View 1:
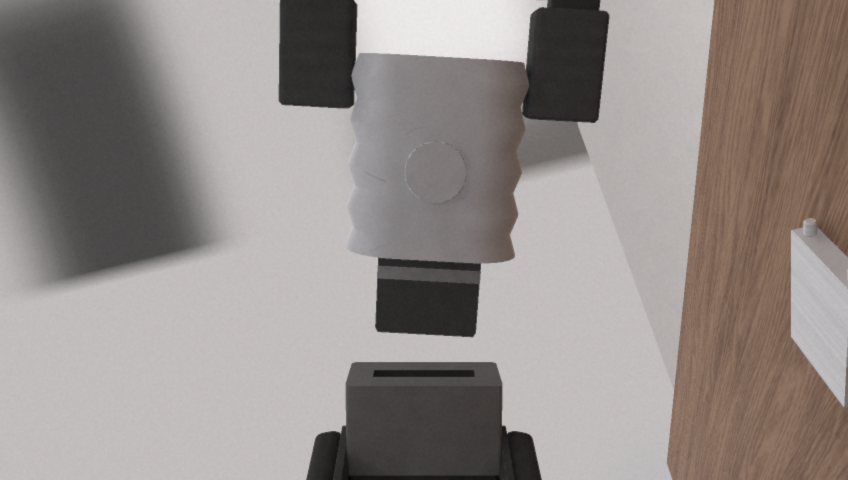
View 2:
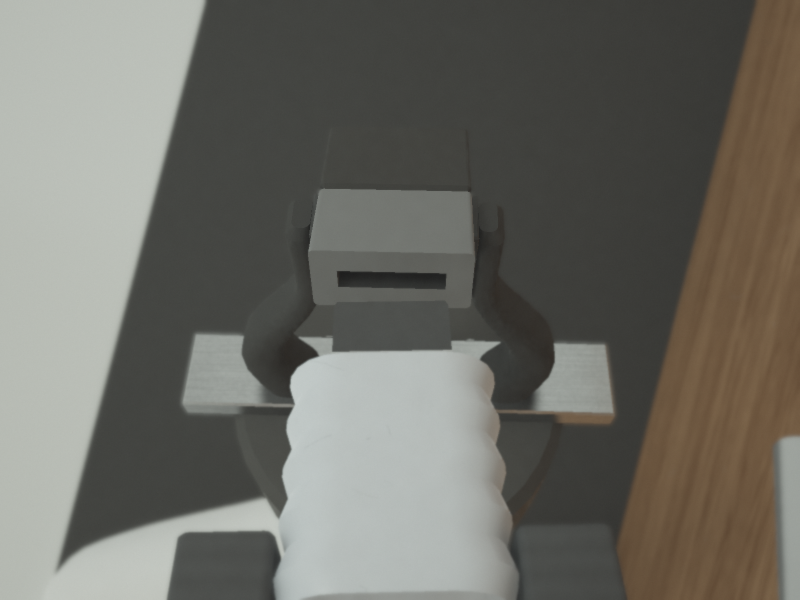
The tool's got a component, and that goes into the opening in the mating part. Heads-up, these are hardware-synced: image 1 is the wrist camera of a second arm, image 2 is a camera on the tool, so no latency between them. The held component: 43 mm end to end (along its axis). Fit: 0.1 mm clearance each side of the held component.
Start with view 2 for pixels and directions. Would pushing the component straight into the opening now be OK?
No. Swing the component's rear end 3 deg left and 3 deg closer to the camera, pivoting on its tip. Shift the component 1.0 mm farther from the camera. Then guide it straight in.

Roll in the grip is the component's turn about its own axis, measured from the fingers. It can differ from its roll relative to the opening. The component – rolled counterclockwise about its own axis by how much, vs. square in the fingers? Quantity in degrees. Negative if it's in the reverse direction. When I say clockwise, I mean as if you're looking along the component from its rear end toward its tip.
0
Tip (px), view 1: (425, 331)
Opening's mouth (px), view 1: (424, 373)
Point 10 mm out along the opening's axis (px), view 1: (424, 313)
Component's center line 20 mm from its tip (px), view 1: (432, 209)
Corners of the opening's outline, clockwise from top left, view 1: (374, 370), (473, 370), (475, 377), (372, 377)
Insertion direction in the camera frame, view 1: [0.00, 0.99, 0.16]
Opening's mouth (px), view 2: (391, 280)
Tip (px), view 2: (391, 308)
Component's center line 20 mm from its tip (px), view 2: (393, 429)
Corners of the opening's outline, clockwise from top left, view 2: (336, 270), (446, 273), (445, 289), (338, 286)
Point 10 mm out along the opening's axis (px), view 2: (388, 329)
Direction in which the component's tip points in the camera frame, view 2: [-0.02, -0.75, 0.66]
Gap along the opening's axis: 6.7 mm
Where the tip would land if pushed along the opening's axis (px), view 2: (393, 275)
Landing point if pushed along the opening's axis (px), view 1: (425, 371)

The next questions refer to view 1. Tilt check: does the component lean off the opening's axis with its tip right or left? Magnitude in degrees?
3 deg left

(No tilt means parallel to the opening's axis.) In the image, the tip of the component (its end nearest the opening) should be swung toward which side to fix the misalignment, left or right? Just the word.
right
